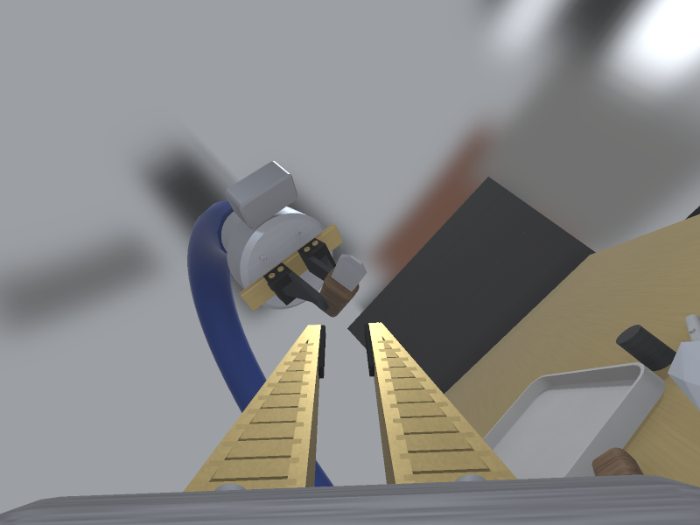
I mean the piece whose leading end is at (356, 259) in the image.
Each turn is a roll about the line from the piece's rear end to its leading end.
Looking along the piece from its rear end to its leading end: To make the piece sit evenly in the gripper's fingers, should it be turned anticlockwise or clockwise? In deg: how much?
anticlockwise, 13.2 degrees

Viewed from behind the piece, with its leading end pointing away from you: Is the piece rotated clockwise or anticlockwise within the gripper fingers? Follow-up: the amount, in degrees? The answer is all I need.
clockwise, 13.2 degrees

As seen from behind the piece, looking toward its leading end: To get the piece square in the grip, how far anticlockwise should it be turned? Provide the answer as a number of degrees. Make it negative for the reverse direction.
13.2

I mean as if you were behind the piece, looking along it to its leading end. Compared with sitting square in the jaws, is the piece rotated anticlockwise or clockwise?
clockwise
